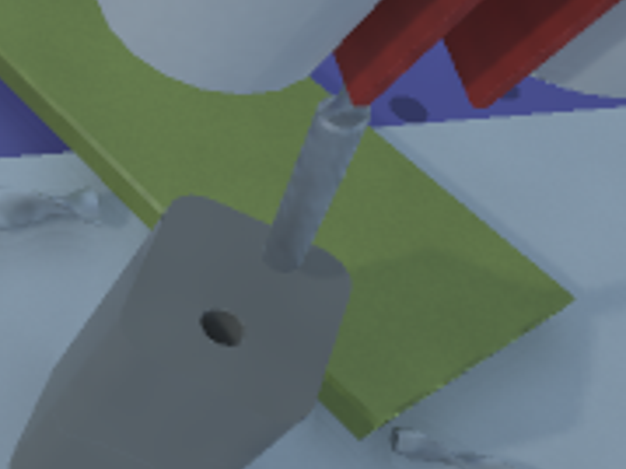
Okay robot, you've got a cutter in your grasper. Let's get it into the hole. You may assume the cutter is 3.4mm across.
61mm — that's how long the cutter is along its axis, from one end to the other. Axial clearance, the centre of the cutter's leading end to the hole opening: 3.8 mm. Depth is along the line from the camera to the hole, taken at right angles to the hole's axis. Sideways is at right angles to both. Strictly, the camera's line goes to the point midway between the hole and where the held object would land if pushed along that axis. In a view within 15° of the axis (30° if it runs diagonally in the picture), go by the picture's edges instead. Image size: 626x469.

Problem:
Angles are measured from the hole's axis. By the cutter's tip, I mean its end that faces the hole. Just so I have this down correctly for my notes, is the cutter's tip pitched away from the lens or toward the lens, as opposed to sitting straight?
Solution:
Away
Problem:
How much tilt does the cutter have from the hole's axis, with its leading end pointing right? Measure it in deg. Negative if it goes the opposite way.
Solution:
7
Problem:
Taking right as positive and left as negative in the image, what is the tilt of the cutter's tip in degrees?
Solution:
7°
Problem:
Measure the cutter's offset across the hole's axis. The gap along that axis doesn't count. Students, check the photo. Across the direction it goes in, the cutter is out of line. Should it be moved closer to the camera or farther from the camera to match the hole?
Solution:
Closer
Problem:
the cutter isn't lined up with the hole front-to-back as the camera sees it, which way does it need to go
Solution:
forward, toward the camera
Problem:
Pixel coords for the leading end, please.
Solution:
x=282, y=256
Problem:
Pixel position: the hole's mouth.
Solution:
x=223, y=326
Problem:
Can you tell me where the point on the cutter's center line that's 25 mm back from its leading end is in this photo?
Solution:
x=337, y=126
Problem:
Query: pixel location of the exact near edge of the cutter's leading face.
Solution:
x=271, y=270
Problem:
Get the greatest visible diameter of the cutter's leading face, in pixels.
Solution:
43 px
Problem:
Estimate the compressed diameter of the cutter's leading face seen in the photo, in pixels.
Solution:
33 px
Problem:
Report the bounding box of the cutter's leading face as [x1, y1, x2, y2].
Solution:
[261, 240, 303, 273]
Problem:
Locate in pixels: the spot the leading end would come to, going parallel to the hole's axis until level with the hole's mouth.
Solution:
x=262, y=277
